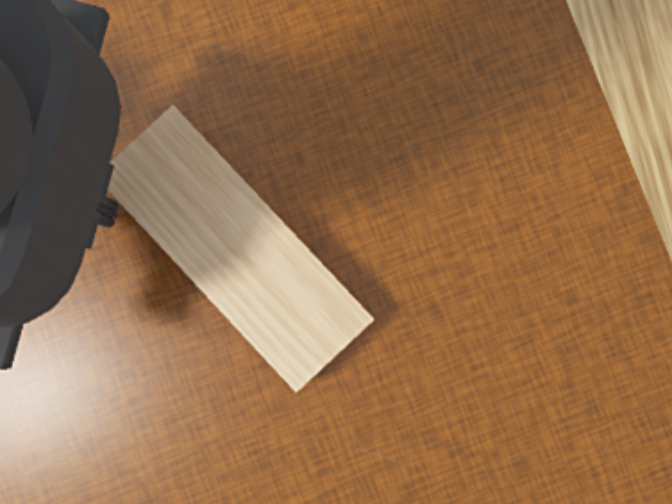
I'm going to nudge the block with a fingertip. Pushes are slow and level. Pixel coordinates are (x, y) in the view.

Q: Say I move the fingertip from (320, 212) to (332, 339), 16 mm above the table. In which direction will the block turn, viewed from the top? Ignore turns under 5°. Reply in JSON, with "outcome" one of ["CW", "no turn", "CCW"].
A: {"outcome": "CW"}
